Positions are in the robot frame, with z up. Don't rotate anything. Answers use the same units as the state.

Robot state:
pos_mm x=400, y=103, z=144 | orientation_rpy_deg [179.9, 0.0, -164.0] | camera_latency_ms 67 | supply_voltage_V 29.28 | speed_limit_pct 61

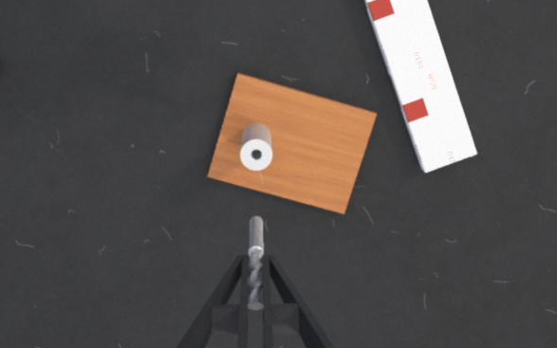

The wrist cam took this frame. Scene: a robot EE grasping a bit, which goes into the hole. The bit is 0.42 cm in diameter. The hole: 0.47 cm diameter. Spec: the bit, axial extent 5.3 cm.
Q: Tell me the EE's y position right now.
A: 103 mm
